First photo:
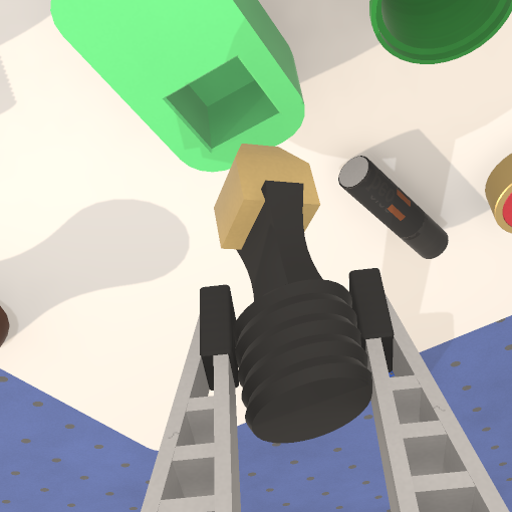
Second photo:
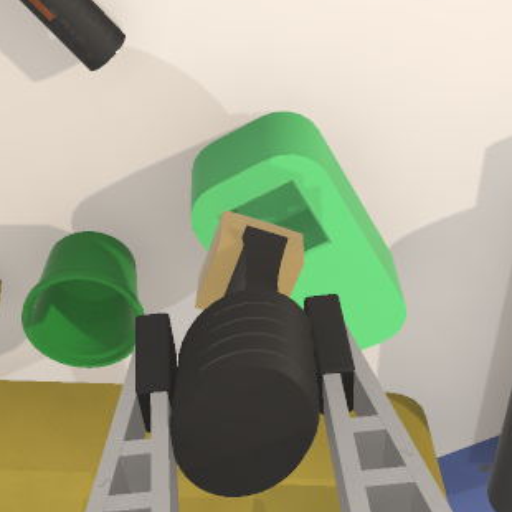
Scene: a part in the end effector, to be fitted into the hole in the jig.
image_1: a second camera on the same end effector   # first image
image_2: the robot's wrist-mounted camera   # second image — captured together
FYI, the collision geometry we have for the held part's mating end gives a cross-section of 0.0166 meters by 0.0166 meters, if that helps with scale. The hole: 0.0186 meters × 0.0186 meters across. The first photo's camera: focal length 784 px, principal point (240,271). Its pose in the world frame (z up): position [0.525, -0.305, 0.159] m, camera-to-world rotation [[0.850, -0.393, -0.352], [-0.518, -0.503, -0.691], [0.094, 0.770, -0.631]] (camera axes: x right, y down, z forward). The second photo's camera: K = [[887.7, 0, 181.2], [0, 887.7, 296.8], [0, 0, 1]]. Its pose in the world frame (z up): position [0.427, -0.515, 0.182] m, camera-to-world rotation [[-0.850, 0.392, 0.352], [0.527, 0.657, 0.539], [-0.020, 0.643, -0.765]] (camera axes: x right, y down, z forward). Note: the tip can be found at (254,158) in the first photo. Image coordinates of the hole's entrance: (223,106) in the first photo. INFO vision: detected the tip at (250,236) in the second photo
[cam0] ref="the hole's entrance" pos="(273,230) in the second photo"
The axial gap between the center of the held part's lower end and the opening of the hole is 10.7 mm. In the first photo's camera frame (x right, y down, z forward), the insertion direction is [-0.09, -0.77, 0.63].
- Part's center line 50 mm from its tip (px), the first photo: (298,357)
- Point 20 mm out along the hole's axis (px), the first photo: (231,168)
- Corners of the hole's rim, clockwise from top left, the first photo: (165,99), (237,57), (279,114), (211,150)
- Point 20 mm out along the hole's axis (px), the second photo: (278,287)
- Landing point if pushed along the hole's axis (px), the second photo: (248,207)
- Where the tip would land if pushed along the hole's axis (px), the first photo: (249,126)

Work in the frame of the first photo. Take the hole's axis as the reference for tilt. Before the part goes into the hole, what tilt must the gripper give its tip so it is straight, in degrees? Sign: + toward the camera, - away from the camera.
-6°

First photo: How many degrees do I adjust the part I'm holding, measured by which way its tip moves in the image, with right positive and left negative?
3°

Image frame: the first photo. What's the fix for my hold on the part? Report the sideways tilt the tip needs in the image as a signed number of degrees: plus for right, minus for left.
3°

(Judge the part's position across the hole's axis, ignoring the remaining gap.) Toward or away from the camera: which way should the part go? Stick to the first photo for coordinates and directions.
Toward the camera

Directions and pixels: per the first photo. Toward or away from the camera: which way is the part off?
Away from the camera

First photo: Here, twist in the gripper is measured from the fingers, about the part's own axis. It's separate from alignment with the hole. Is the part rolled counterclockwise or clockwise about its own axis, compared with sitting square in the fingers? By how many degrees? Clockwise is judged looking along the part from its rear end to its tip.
Clockwise, 24°

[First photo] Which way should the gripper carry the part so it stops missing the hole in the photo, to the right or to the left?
It should carry it to the left.

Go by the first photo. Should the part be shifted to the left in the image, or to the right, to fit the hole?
It should be shifted to the left.
